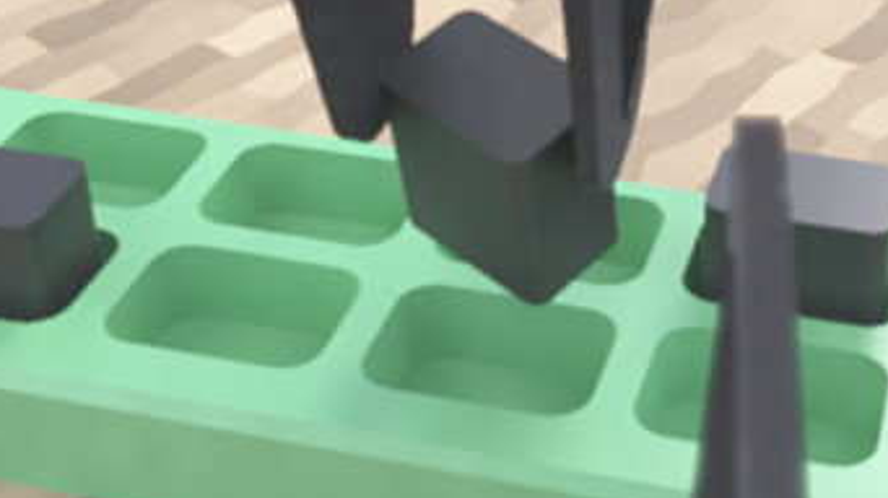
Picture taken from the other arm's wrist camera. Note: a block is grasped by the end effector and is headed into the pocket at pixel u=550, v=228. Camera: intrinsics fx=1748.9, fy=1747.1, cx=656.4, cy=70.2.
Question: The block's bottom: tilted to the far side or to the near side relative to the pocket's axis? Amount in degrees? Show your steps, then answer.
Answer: If it were straight, the block would be seen about 55° from end-on
It's seen about 42° from end-on
Its rear end leans 55 - 42 = 13° to the near side, so its bottom points to the far side
So: far side, 13°
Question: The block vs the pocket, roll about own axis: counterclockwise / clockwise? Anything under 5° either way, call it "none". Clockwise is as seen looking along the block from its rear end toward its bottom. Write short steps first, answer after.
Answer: Across its bottom, its midline runs from (468, 264) to (557, 188)
Matched to the pocket, that would run from (494, 274) to (531, 179)
So it's rolled about 28° clockwise
So: clockwise
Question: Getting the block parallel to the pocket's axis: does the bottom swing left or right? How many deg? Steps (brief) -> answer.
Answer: Bottom at (513, 226)
20 mm back along its center line: (495, 112)
If it were straight, that would be at (510, 88)
The difference has a component of 14.3 px left
At about 8.5 px/mm, that's 14.3 / 8.5 = 1.7 mm
Its rear end leans asin(1.7 / 20) = 5° that way, so its bottom points right
So: left, 5°
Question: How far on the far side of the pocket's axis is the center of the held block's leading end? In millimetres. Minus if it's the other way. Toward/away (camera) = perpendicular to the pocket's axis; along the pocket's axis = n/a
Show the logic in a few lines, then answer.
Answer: Bottom at (513, 226), pocket at (550, 228)
Gap along the axis ≈ 11.4 mm
Pushed straight in, it lands at (515, 299)
Its miss has a component of 69.4 px to the near side
Scale that way ≈ 4.5 px/mm
Offset = 69.4 / 4.5 = 15.4 mm
So: -15.4
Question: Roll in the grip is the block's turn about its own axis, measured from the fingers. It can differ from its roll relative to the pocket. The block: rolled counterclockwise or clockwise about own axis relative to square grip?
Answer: clockwise
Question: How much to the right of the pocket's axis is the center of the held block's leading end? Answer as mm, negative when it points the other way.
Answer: -4.8
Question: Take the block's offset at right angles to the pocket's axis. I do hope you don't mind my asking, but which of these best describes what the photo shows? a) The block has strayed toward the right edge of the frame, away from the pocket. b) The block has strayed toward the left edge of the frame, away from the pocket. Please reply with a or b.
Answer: b
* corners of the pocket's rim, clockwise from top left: (473, 172), (672, 202), (636, 291), (422, 256)
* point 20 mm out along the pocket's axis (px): (549, 102)
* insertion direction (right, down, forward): [-0.02, 0.87, 0.50]
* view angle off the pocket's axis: 55°
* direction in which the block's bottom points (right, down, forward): [0.05, 0.72, 0.69]
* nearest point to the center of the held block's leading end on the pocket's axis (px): (549, 158)
